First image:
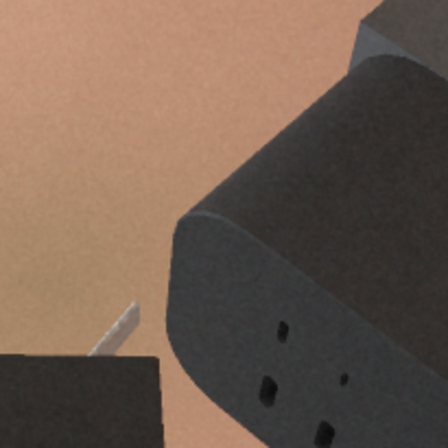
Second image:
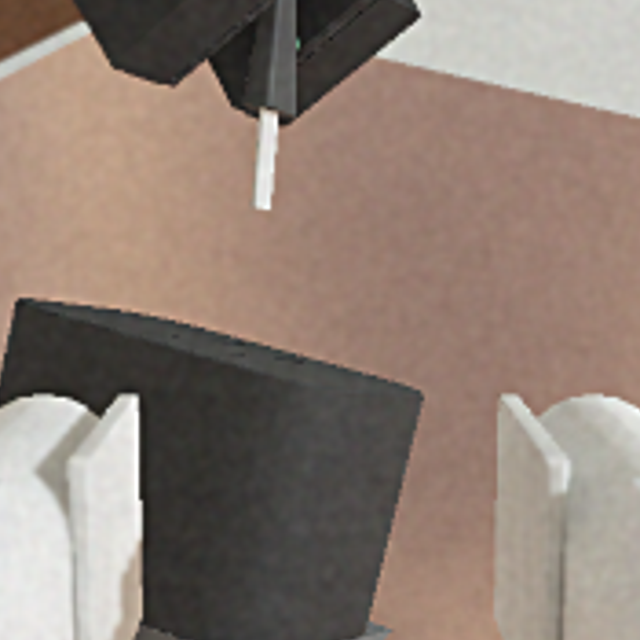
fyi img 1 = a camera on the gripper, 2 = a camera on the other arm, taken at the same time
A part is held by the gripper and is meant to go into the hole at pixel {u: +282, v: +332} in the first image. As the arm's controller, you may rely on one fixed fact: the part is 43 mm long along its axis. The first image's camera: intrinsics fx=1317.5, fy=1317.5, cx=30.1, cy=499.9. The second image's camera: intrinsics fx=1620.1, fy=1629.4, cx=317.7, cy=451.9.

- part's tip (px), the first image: [136, 312]
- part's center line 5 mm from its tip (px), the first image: [107, 347]
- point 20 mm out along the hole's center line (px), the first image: [160, 446]
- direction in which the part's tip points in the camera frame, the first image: [0.60, -0.72, 0.33]
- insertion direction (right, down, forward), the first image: [0.71, -0.65, 0.27]
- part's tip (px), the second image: [260, 208]
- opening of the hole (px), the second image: [236, 354]
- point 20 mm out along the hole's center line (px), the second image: [275, 185]
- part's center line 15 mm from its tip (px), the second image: [273, 64]
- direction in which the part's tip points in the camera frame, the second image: [-0.10, 0.99, 0.08]
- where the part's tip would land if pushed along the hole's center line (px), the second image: [224, 364]
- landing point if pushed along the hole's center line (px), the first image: [249, 213]

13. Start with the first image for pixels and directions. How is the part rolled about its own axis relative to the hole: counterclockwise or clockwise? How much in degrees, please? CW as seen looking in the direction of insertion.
Unclear from this view: somewhere between 16 deg clockwise and 13 deg counterclockwise. A closer look or another angle would help.

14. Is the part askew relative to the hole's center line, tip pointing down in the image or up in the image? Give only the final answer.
up

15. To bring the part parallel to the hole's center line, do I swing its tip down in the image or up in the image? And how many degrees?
down, 7 deg

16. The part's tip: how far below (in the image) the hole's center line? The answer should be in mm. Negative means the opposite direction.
-12

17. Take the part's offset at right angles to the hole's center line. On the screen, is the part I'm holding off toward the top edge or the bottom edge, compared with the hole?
top

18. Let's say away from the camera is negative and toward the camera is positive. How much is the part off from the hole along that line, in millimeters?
+12 mm

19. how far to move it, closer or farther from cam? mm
farther, 12 mm
